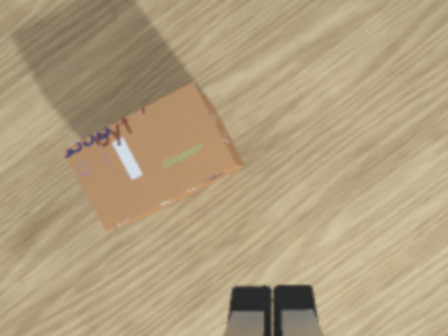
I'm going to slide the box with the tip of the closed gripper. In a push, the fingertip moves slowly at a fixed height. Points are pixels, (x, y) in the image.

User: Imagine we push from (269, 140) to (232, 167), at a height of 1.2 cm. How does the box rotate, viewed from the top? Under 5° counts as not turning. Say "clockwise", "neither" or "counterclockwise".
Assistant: clockwise
